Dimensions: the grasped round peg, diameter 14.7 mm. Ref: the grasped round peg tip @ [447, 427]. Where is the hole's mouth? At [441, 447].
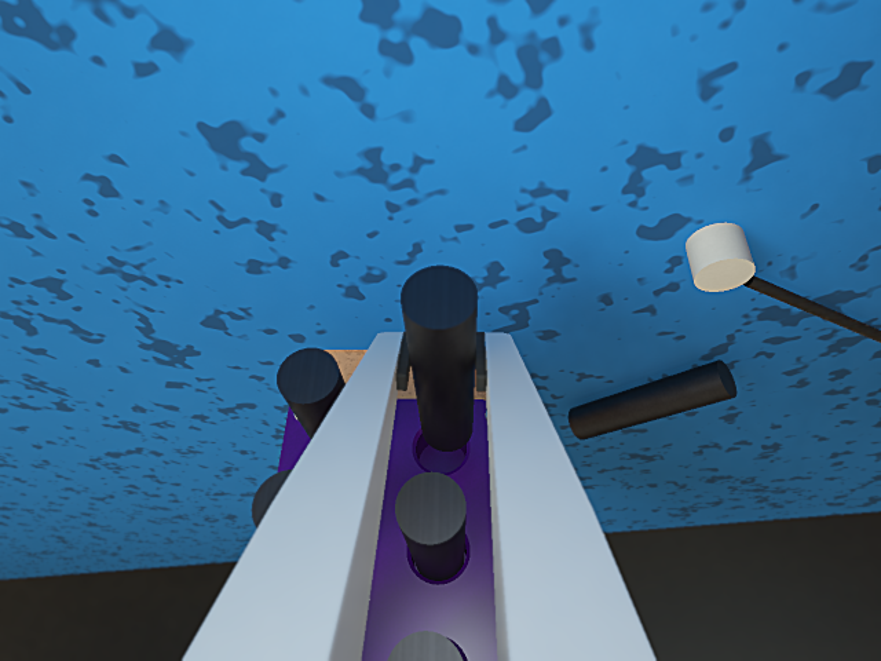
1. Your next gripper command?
Move the grasped round peg 2.2 mm left and 0.7 mm toward the camera. Then guide it straight in.
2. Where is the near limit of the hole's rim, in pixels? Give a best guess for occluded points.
[442, 472]
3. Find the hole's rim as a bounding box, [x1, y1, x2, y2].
[415, 423, 466, 472]
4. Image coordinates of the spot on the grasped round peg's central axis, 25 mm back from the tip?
[444, 389]
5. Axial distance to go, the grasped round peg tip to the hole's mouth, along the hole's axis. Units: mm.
14.4 mm
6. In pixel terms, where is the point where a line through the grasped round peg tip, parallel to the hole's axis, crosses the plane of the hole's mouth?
[448, 444]
